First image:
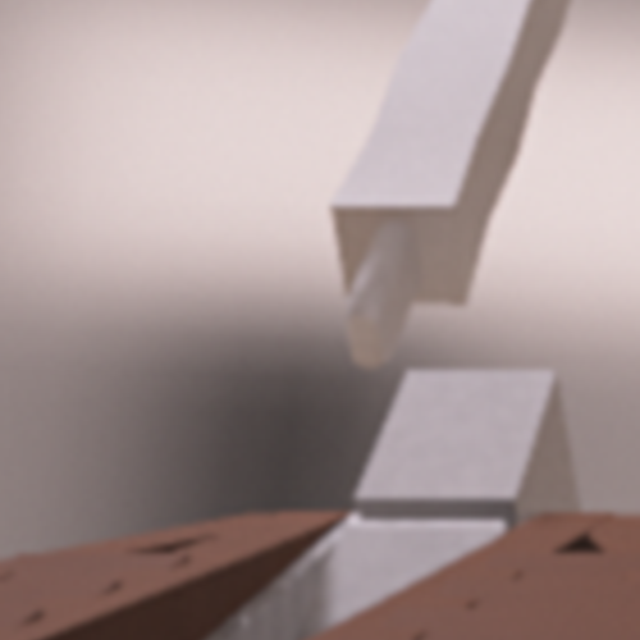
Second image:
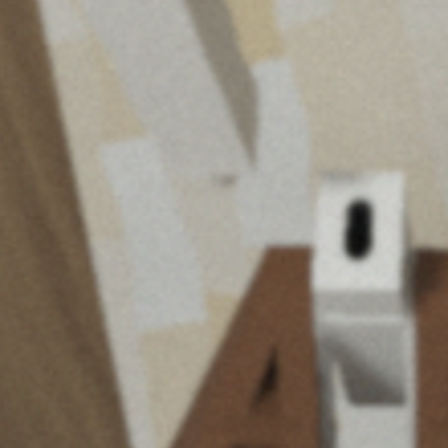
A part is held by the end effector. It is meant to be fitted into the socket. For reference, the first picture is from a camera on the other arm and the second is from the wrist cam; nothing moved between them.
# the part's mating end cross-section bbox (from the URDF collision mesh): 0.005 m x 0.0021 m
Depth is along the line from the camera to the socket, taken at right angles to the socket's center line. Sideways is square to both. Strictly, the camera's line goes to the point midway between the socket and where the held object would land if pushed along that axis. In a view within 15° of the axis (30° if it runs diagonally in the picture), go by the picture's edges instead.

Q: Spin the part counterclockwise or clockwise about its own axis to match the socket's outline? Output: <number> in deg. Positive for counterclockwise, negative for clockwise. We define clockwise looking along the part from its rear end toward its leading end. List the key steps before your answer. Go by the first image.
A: Across its leading end, its midline runs from (349, 341) to (379, 341)
Matched to the socket, that would run from (349, 342) to (379, 341)
So it's rolled about 2° counterclockwise
Answer: -2

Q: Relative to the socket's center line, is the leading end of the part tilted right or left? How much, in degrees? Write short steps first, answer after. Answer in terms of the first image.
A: Leading end at (364, 341)
30 mm back along its center line: (491, 29)
If it were straight, that would be at (506, 26)
The difference has a component of 13.7 px left
At about 15.58 px/mm, that's 13.7 / 15.58 = 0.9 mm
Its rear end leans asin(0.9 / 30) = 2° that way, so its leading end points right
Answer: Right, 2°

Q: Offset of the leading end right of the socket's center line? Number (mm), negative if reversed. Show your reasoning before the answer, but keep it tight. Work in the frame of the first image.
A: Leading end at (364, 341), socket at (497, 446)
Gap along the axis ≈ 9.5 mm
Pushed straight in, it lands at (303, 476)
Its miss has a component of 169.5 px left
Scale that way ≈ 21.09 px/mm
Offset = 169.5 / 21.09 = 8.0 mm
Answer: -8.0

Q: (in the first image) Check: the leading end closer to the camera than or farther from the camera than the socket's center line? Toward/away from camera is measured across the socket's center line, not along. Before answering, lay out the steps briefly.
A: The first image: leading end at (364, 341), socket at (497, 446)
The second image: leading end at (228, 164), socket at (358, 229)
Let g be the gap along the axis, d the offset away from the first image's camera, and s the offset to the right in the first image
s ≈ -8.0 mm
In the first image it looks 3.3 mm out along the axis: 0.74 g - 0.67 d - 0.04 s = 3.3
In the second image it looks 7.2 mm out along the axis: 0.32 g + 0.93 d + 0.17 s = 7.2
Solving: g = 9.4 mm, d = 6.0 mm
Answer: Farther

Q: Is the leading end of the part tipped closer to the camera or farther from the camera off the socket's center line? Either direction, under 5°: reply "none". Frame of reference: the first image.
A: none

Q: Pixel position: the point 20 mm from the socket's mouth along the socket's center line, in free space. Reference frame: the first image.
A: (587, 187)

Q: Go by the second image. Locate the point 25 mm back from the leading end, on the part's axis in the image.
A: (170, 32)

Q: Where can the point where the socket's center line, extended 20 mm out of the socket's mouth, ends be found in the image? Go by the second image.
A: (340, 142)

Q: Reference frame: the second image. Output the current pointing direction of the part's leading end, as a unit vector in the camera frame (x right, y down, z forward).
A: [0.08, 0.52, 0.85]

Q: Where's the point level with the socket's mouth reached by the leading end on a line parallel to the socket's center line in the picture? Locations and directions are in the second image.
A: (243, 204)
